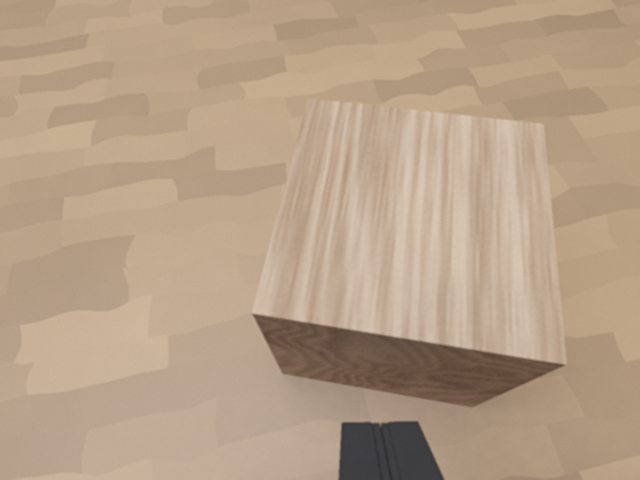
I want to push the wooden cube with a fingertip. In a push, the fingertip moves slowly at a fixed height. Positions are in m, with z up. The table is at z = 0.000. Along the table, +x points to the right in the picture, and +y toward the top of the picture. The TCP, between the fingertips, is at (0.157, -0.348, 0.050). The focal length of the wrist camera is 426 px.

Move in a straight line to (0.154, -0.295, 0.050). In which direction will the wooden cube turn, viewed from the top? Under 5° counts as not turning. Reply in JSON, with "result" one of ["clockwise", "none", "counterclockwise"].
{"result": "clockwise"}
